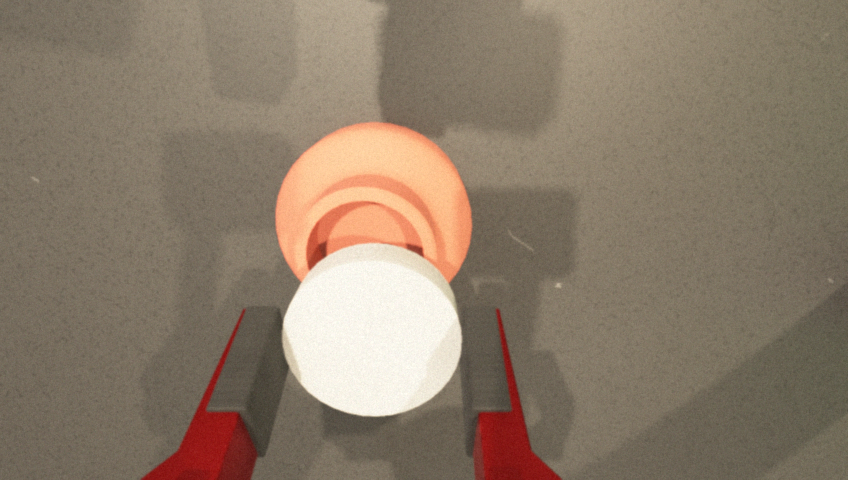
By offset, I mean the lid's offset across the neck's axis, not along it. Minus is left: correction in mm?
-8.2 mm
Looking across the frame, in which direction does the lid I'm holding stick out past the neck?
To the right.
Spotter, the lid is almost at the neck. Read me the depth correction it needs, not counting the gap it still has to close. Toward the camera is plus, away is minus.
+16.9 mm
